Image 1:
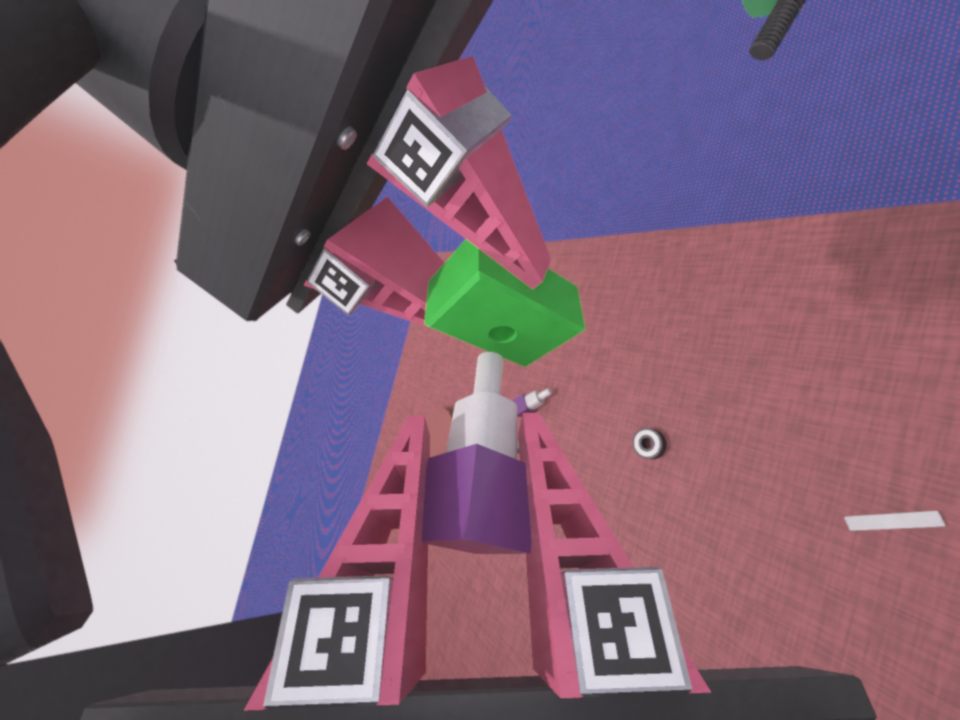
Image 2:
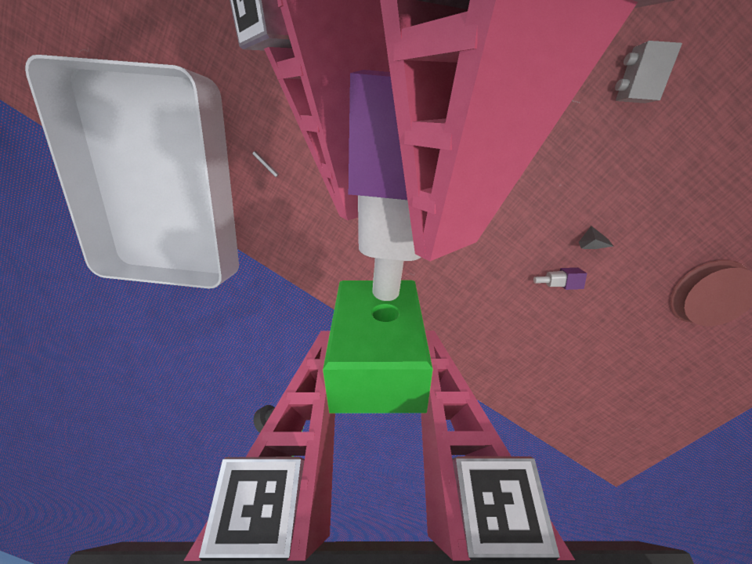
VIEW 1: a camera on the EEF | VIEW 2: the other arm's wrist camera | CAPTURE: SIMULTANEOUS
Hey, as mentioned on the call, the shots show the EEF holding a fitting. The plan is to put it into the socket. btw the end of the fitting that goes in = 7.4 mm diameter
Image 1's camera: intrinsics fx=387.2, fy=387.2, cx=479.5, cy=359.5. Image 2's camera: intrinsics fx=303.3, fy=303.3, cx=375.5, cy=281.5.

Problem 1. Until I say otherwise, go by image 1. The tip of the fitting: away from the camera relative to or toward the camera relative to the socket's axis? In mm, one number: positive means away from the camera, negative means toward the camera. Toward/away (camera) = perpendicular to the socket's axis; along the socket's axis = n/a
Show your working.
Image 1: leading end at [490, 358], socket at [502, 334]
Image 2: leading end at [385, 292], socket at [385, 312]
Let g be the gap along the axis, d the offset away from image 1's camera, and s the offset to the right in image 1
s ≈ -3.7 mm
In image 1 it looks 6.7 mm out along the axis: 0.8 g + 0.59 d + 0.01 s = 6.7
In image 2 it looks 0.0 mm across the axis (right is positive): 0.75 d - 0.67 s = 0.0
Solving: g = 10.9 mm, d = -3.3 mm
So: -3.3
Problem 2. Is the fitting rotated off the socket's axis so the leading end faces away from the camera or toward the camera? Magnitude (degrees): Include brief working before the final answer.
Leading end at [490, 358]
30 mm back along its center line: [480, 460]
If it were straight, that would be at [492, 459]
The difference has a component of 0.5 px away from the camera
At about 1.31 px/mm, that's 0.5 / 1.31 = 0.4 mm
Its rear end leans asin(0.4 / 30) = 1° that way, so its leading end points toward the camera
So: toward, 1°
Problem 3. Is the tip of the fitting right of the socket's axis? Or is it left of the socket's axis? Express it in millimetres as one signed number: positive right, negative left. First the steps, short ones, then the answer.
Leading end at [490, 358], socket at [502, 334]
Gap along the axis ≈ 10.9 mm
Pushed straight in, it lands at [490, 328]
Its miss has a component of 12.0 px left
Scale that way ≈ 3.24 px/mm
Offset = 12.0 / 3.24 = 3.7 mm
So: -3.7
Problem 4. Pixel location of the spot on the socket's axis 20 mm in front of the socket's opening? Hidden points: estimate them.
[504, 391]
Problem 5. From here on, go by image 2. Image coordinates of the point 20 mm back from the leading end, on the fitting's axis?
[393, 227]
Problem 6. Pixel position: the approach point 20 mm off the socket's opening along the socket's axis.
[386, 255]
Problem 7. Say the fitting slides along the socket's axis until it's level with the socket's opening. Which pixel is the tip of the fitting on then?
[385, 323]
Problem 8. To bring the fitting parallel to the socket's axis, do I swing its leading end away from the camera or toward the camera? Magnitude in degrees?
toward, 4°
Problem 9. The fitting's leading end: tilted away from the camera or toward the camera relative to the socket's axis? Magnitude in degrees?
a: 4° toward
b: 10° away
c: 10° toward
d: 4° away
d
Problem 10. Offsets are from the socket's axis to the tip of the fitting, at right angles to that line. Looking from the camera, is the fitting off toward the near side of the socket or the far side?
Near side
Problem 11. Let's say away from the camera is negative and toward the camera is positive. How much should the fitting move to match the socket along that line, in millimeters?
-5.0 mm
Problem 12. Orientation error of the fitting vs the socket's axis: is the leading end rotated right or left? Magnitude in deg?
left, 5°
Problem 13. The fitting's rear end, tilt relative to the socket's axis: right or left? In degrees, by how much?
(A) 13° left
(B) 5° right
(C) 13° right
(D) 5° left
B
